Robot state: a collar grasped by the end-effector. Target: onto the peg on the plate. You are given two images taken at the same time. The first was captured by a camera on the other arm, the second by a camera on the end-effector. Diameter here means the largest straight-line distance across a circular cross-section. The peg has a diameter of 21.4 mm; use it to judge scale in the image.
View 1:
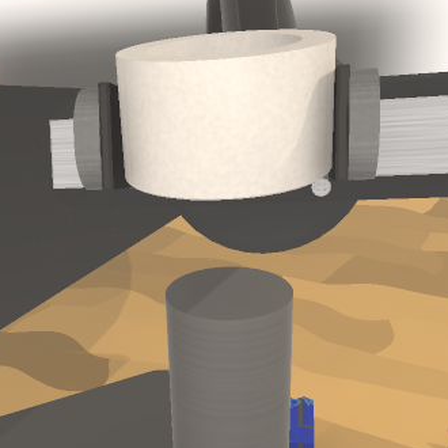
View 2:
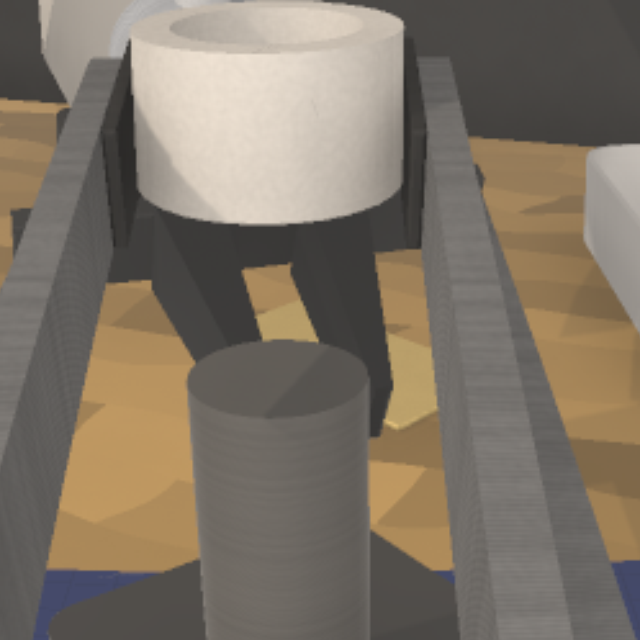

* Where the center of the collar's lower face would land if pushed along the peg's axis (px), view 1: x=227, y=304
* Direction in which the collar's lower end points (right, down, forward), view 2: [0.01, 0.97, 0.26]
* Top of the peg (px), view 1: x=228, y=291
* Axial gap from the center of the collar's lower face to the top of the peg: 22.7 mm
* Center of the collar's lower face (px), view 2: x=270, y=180
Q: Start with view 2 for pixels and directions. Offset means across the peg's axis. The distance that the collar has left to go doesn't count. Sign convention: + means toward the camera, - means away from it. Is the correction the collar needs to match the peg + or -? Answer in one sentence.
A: The correction is +.
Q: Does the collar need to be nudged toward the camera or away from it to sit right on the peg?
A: Toward it
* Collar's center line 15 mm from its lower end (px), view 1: x=223, y=67
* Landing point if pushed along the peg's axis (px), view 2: x=276, y=358
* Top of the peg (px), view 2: x=277, y=376
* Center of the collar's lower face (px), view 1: x=226, y=170
